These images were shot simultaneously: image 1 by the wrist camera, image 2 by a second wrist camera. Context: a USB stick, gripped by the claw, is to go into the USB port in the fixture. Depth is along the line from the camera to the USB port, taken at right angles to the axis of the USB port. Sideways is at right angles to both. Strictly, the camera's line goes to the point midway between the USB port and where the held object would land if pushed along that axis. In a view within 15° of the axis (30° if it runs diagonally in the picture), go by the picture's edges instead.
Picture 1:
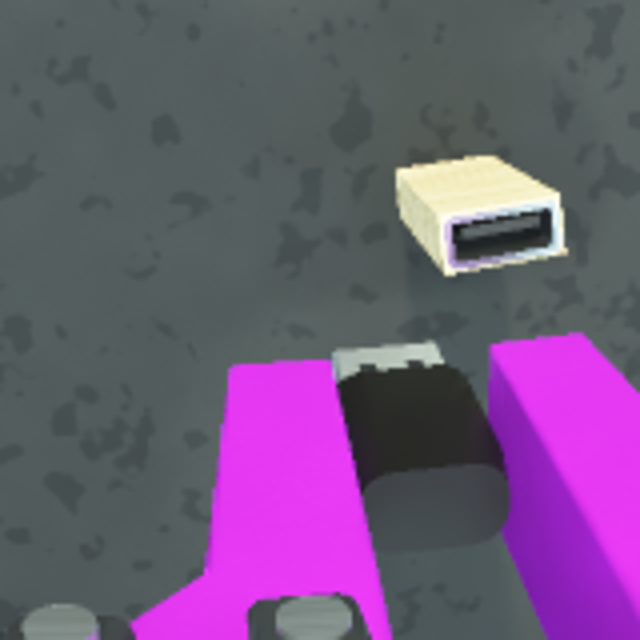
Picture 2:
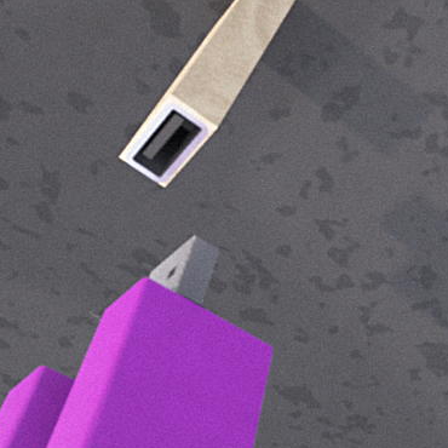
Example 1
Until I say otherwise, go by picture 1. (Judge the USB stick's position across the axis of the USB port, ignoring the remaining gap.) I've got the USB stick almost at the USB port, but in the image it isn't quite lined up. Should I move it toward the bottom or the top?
top
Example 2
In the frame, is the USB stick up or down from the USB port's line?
It's down from the line in the frame.
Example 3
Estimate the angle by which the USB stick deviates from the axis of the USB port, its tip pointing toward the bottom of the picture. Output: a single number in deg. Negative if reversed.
-7
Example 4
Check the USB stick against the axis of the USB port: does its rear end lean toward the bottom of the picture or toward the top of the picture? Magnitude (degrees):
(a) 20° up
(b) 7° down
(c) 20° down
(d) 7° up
b
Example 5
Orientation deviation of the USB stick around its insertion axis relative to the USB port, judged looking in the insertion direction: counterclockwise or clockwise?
clockwise
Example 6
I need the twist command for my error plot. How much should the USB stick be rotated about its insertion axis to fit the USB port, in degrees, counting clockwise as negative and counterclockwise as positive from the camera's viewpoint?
4°
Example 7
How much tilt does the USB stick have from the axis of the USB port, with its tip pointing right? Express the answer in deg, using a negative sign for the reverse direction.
-1
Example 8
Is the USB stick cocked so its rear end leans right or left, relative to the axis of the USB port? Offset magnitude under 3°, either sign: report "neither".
neither
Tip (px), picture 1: [385, 363]
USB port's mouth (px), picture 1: [503, 235]
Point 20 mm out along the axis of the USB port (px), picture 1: [546, 271]
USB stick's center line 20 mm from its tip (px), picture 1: [411, 440]
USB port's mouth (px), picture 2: [166, 144]
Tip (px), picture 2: [185, 260]
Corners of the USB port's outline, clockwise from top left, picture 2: [173, 107], [203, 128], [160, 178], [130, 159]
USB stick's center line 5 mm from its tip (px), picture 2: [176, 285]
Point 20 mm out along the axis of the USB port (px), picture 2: [103, 238]
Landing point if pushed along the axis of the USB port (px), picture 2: [189, 253]
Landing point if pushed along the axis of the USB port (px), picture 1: [383, 359]
